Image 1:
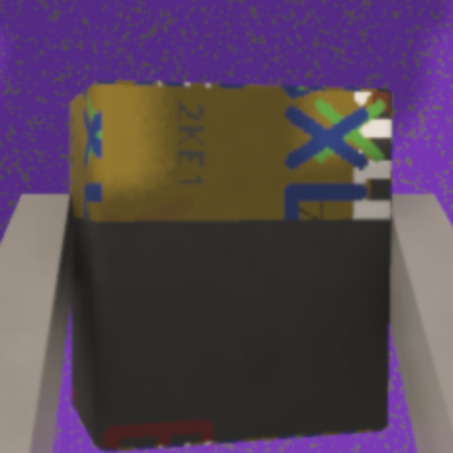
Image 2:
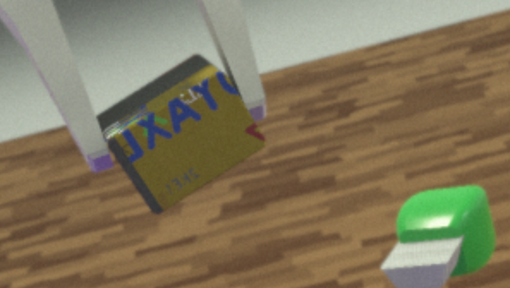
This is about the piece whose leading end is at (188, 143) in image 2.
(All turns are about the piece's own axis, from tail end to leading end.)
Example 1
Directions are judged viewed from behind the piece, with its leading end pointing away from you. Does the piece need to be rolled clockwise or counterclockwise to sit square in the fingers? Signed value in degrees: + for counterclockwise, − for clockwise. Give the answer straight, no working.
+14
